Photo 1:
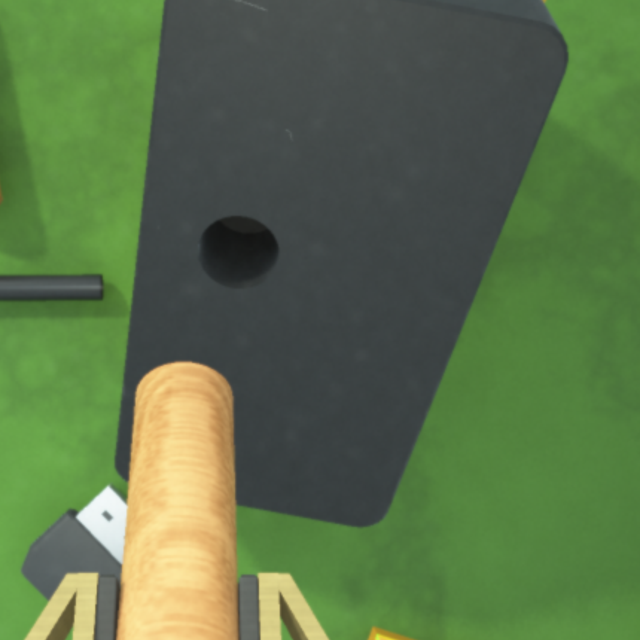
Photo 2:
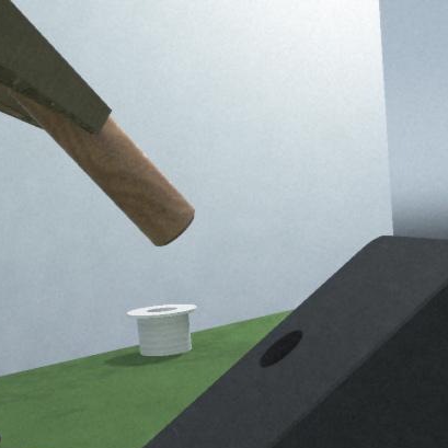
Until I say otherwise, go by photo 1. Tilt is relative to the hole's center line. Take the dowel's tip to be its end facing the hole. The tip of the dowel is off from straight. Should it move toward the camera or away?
away
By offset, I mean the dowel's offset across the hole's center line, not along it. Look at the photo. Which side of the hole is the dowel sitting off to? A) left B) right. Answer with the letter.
A
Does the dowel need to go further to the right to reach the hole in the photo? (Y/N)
Y
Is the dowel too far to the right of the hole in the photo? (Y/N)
N
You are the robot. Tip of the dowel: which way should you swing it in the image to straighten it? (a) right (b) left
a
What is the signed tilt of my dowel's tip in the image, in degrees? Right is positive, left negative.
-7°
